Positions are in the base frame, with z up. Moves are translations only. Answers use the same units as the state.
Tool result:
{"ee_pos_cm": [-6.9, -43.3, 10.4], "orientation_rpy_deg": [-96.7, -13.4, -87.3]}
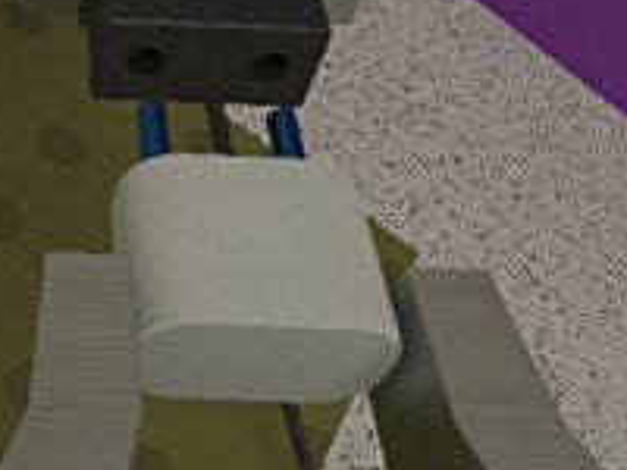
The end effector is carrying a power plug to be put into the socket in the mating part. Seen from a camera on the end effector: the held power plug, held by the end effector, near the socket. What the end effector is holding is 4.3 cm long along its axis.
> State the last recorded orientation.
[-96.7, -13.4, -87.3]
